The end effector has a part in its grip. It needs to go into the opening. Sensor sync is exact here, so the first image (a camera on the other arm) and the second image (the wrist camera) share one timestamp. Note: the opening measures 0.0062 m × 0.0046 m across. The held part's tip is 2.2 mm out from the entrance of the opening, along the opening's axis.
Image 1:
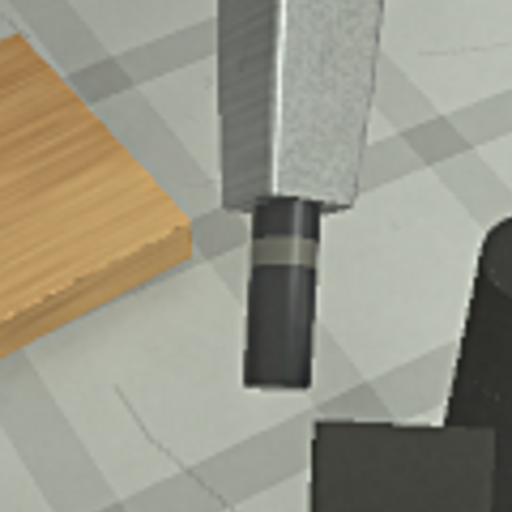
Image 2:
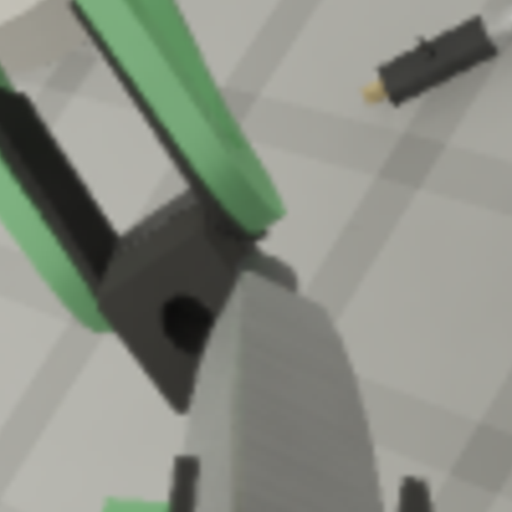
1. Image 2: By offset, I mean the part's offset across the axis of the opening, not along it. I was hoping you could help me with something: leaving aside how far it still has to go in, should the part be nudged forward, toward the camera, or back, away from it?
back

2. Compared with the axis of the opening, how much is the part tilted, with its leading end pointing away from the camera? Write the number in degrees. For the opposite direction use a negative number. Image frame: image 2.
-2.0

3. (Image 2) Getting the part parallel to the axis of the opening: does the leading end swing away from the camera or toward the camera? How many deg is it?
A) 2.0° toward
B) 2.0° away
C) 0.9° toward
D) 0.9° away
B

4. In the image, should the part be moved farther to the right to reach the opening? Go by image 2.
No

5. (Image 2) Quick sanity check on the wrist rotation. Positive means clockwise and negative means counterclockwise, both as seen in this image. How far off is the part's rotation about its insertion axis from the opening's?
-28.6°

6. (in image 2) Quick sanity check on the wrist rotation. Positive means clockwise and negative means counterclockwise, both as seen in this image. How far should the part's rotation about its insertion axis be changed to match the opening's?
28.6°

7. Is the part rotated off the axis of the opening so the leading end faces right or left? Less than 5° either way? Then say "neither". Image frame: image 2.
neither
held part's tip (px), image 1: (276, 387)
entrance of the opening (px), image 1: (400, 425)
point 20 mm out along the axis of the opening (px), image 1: (414, 141)
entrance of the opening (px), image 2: (189, 325)
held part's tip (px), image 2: (267, 278)
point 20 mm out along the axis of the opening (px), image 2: (180, 396)
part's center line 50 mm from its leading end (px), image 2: (277, 507)
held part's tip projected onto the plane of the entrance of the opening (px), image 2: (267, 271)
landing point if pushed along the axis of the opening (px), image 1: (274, 419)
